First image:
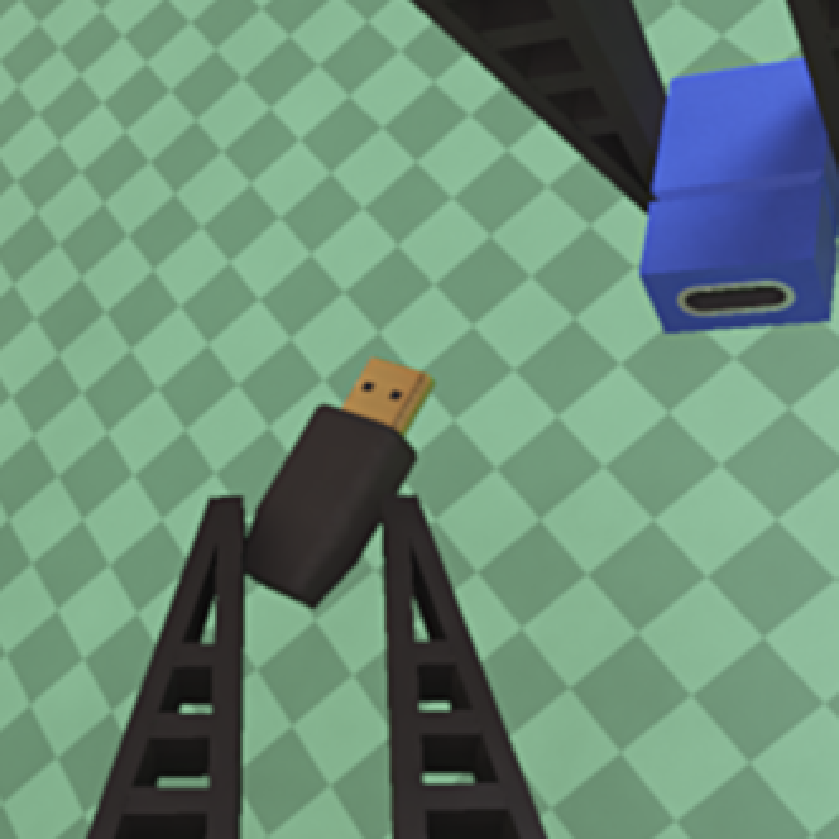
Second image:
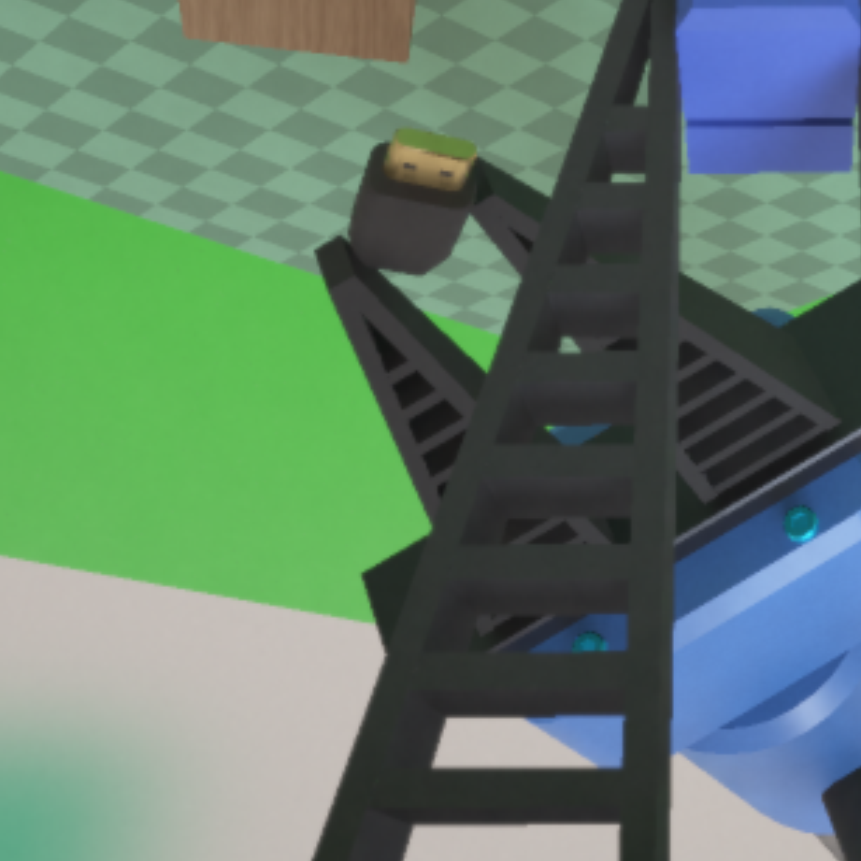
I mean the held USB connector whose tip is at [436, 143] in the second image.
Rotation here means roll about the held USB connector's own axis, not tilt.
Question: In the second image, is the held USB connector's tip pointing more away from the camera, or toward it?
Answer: Toward
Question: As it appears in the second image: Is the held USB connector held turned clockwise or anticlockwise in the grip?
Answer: Clockwise
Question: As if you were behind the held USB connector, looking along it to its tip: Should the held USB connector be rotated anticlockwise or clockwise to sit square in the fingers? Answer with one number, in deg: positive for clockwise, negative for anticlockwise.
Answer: 34.1
